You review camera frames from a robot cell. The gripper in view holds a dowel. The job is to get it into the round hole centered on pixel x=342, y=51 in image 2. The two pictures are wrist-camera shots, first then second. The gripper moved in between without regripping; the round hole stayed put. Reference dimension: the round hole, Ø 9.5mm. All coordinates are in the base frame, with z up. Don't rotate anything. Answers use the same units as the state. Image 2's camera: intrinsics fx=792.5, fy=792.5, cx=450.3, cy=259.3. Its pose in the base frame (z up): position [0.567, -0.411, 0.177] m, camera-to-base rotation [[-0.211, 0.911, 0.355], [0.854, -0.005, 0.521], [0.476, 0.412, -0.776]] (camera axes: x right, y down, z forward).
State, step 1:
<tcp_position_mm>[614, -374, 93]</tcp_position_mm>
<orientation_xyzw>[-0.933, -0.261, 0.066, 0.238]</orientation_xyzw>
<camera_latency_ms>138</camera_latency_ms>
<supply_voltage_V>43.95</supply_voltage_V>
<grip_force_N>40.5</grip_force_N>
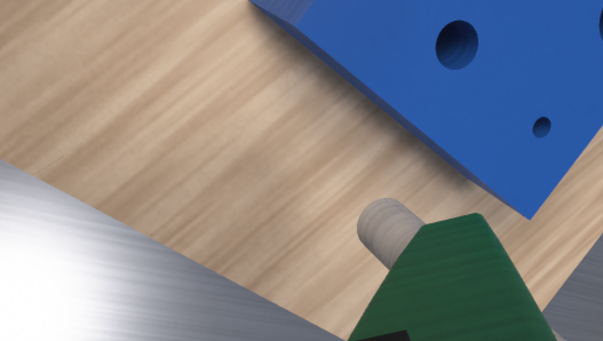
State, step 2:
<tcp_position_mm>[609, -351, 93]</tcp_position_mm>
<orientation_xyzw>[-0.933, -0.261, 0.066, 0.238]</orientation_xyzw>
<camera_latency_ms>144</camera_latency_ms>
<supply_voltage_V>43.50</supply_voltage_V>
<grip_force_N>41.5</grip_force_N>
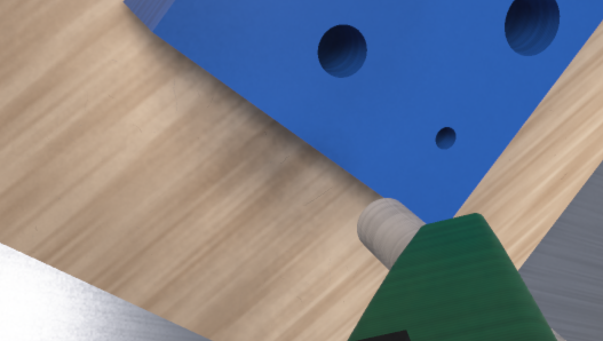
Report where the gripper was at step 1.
[614, -374, 93]
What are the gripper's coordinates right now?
[609, -351, 93]
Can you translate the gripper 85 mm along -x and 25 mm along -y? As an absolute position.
[524, -376, 93]
